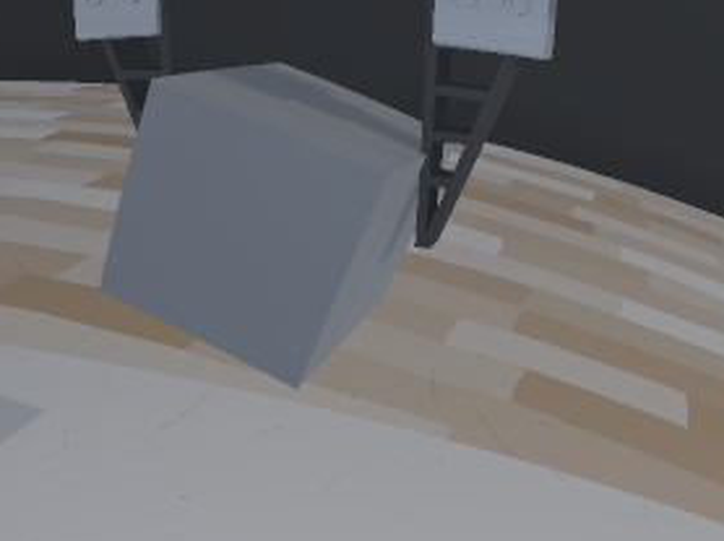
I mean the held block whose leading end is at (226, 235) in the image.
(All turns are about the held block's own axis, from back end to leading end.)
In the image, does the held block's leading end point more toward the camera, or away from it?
toward
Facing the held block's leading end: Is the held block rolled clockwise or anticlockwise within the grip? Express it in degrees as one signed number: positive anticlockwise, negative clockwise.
-19
